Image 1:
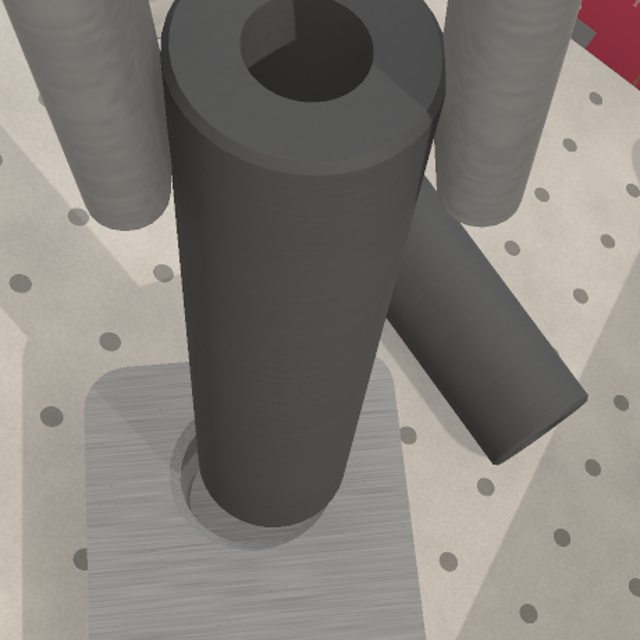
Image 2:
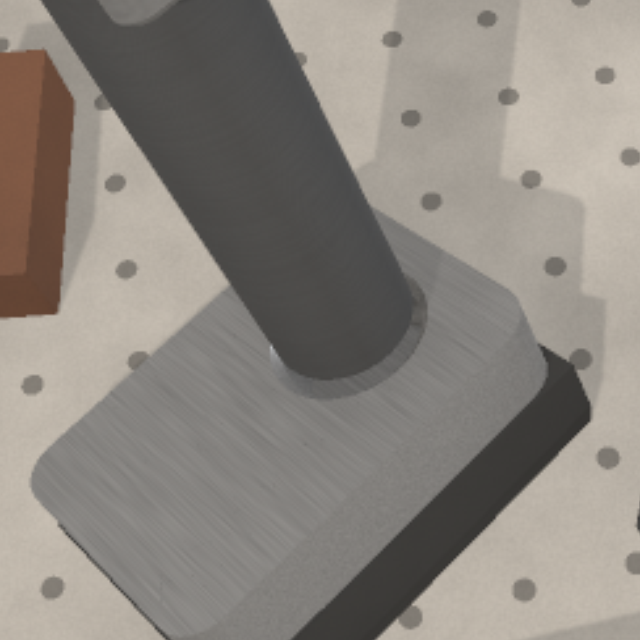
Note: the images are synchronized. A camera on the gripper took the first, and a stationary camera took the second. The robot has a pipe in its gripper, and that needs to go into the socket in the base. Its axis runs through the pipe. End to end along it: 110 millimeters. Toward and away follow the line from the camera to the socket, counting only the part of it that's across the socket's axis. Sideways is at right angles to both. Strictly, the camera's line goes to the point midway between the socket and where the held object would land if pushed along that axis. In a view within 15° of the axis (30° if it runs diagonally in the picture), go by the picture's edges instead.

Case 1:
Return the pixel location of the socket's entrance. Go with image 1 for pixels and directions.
x=253, y=470

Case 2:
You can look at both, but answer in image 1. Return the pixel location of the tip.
x=272, y=457

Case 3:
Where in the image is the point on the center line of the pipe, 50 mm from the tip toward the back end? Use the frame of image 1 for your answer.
x=282, y=336

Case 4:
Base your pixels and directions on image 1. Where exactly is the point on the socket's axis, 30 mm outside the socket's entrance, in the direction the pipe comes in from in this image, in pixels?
x=240, y=409

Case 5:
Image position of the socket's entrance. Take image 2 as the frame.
x=347, y=330

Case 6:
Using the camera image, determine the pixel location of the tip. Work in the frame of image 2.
x=342, y=317

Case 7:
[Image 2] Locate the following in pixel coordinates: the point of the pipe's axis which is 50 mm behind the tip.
x=243, y=145

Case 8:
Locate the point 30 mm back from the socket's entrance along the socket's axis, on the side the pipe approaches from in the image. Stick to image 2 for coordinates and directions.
x=287, y=232

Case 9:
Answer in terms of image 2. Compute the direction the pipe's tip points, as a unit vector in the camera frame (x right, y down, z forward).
[0.23, 0.52, 0.82]

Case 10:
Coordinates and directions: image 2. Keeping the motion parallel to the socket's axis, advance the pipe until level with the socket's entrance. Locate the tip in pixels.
x=357, y=342

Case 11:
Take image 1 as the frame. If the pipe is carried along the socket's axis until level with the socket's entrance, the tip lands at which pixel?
x=274, y=472

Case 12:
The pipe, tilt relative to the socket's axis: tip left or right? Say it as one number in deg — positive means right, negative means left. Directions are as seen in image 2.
-1.0

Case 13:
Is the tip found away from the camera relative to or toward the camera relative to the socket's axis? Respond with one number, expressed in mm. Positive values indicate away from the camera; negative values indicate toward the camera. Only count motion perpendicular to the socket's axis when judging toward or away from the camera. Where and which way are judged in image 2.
-5

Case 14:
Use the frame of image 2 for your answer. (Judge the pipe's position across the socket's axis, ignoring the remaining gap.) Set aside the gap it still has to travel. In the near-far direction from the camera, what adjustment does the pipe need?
Move it farther from the camera.

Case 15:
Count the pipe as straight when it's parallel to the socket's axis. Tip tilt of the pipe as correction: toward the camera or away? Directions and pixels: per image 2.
As correction, the tip should be tilted 5.0° toward the camera.
